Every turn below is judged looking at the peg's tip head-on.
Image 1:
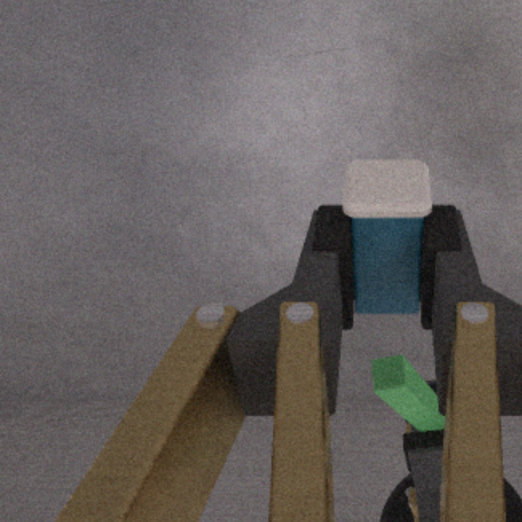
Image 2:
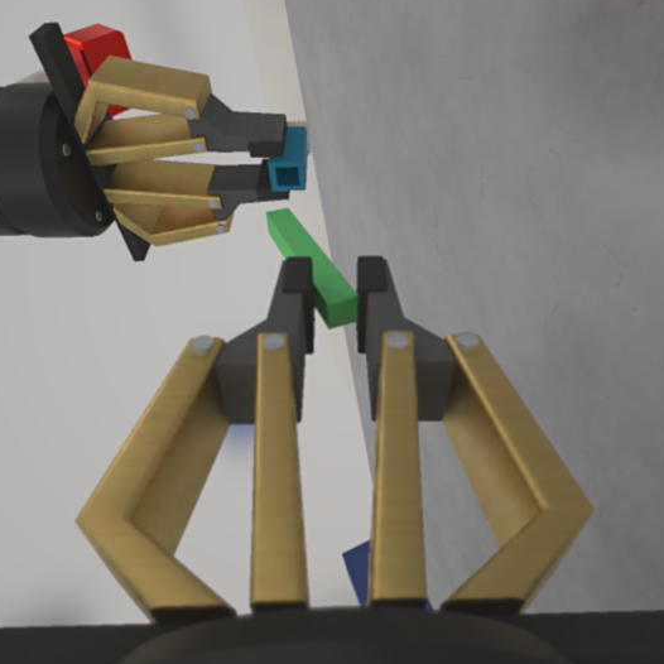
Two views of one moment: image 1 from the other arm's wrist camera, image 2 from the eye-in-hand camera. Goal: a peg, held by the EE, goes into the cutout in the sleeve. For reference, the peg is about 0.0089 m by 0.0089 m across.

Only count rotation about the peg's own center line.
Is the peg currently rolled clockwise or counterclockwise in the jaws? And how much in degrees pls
clockwise, 3°
